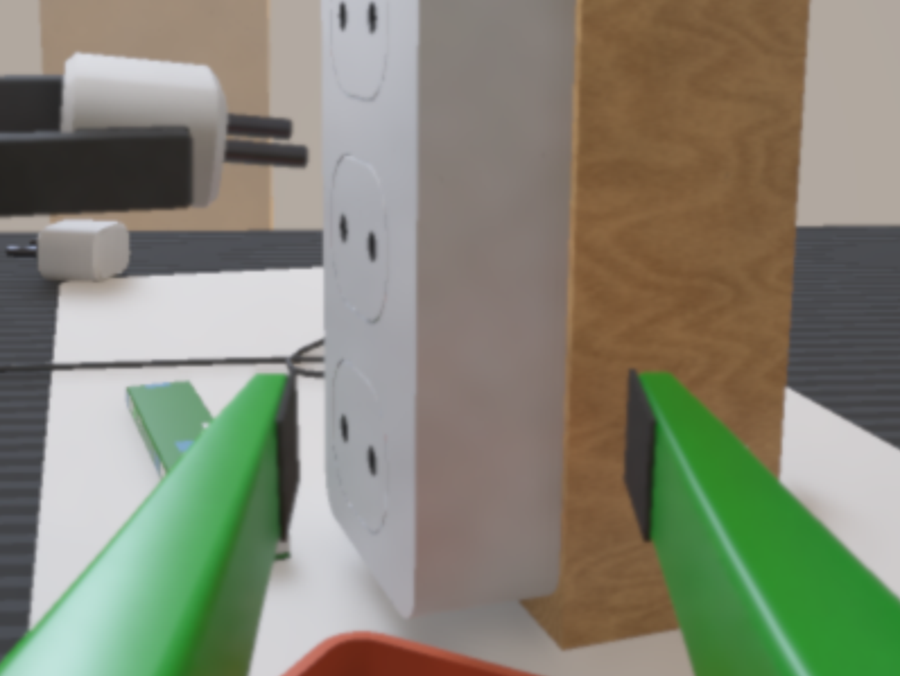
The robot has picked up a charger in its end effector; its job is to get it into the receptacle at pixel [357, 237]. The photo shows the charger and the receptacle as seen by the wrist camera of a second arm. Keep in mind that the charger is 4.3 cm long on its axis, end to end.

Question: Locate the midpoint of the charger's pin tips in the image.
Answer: (298,143)
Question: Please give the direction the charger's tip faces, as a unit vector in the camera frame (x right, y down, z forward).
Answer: [0.96, 0.06, 0.29]
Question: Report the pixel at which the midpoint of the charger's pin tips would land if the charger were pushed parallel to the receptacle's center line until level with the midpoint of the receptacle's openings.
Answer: (348,141)
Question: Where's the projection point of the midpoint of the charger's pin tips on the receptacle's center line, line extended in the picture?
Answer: (307,240)
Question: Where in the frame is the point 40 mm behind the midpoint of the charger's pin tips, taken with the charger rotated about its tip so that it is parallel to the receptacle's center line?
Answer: (79,149)
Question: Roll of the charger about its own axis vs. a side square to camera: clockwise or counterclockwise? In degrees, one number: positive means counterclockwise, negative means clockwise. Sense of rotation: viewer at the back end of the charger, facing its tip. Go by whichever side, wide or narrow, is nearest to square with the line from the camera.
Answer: -15
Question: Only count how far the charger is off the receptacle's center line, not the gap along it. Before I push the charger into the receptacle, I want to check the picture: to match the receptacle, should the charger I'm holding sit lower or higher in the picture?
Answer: lower
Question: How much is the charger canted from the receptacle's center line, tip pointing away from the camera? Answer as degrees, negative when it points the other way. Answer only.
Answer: -3
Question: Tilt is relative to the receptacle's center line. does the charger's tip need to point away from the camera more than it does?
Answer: yes
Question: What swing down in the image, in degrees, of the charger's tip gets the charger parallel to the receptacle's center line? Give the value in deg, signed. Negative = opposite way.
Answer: -7
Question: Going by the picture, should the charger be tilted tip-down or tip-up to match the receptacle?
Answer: tip-up
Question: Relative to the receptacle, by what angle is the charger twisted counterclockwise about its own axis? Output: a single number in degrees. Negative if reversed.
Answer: -10
